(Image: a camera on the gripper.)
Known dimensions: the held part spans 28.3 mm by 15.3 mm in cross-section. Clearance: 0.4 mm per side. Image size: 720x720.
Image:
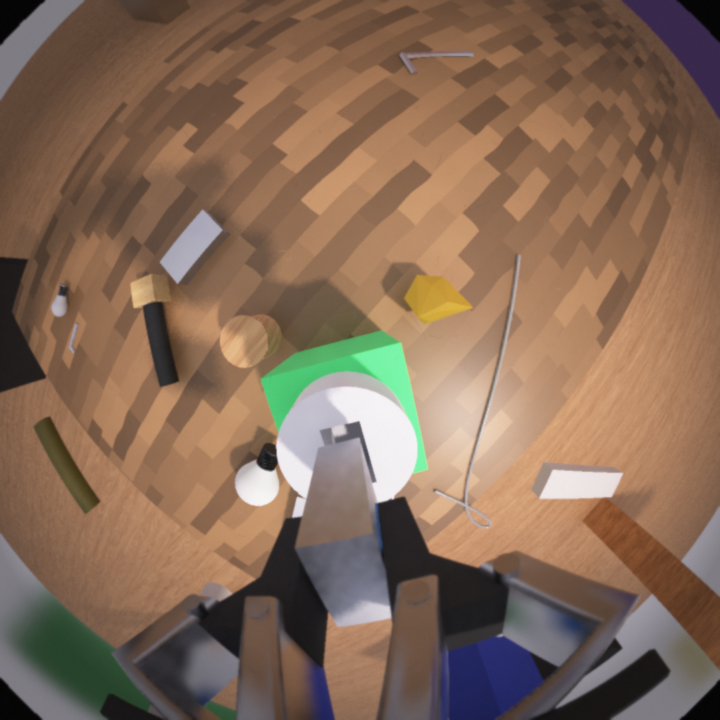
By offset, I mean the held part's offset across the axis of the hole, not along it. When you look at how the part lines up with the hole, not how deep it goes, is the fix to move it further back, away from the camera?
No
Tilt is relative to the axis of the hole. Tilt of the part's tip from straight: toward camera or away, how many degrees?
Away, 5°
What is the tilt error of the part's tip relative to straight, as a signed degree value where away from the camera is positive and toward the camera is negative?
+5°
